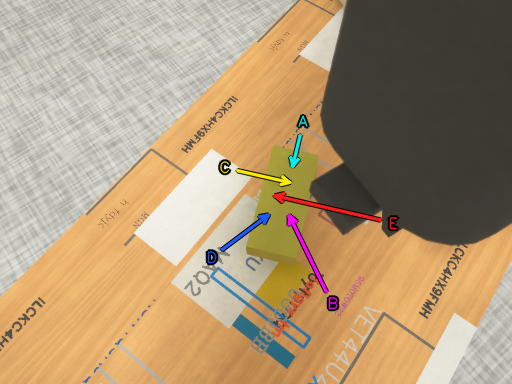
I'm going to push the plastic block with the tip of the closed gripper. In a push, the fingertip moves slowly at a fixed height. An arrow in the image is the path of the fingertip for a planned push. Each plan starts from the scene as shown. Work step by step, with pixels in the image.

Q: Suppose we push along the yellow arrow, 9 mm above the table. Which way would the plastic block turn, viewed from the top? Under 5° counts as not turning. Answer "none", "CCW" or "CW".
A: Center of mass: [283, 203]
Path: [237, 170] to [289, 182]
Looking along the push, its line passes 13 mm left of the center of mass.
Pushing on the left turns it clockwise.
Answer: CW

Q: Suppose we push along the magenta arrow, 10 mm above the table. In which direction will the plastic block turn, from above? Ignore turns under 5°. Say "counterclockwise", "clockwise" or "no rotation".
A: Center of mass: [283, 203]
Path: [326, 291] to [289, 215]
Looking along the push, its line passes 1 mm left of the center of mass.
The fingertip meets that side 53° from head-on, so it slides along it, and the force ends up left of the center of mass.
That turns it clockwise.
Answer: clockwise
